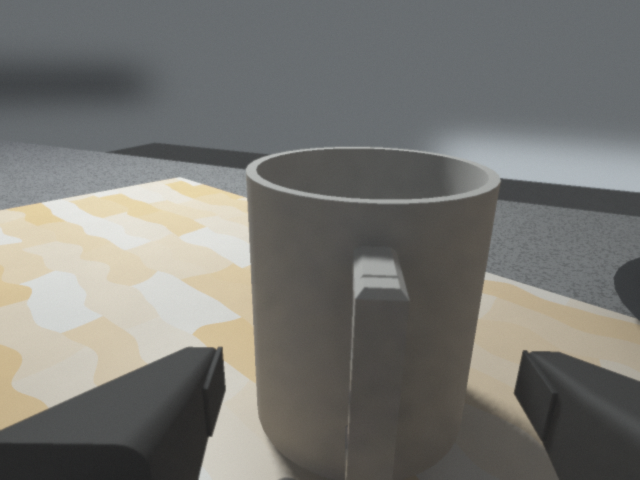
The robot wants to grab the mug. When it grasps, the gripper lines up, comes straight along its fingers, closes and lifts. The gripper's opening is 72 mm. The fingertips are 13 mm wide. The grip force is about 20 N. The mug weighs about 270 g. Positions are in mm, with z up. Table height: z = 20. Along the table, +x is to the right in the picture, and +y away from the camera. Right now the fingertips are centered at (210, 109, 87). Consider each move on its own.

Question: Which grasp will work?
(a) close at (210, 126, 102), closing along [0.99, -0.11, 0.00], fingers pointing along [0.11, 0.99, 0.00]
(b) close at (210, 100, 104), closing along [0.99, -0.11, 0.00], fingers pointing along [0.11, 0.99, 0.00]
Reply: (a)

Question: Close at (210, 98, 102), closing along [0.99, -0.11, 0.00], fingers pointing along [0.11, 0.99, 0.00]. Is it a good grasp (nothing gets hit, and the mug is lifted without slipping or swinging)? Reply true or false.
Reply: false

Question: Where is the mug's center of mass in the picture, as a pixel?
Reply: (362, 318)

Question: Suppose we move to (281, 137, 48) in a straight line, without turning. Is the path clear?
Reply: No.

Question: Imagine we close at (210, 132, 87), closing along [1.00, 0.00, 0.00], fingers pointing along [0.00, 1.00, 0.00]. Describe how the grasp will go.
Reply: It's held firmly, and lifts cleanly.

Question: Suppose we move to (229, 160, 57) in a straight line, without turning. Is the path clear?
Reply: No
